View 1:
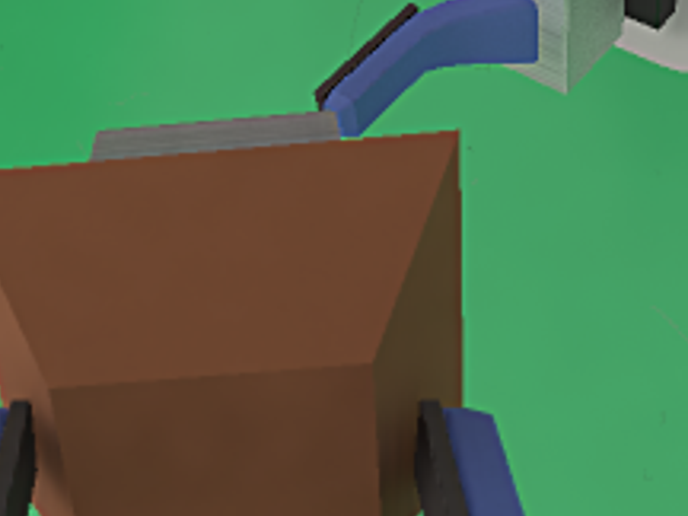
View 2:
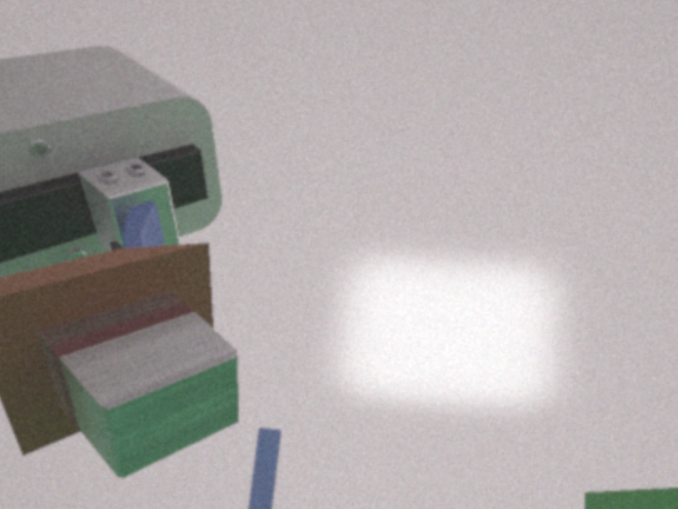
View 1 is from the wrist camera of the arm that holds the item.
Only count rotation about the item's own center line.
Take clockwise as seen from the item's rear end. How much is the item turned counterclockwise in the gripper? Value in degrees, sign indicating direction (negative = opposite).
6
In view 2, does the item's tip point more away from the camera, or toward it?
Toward
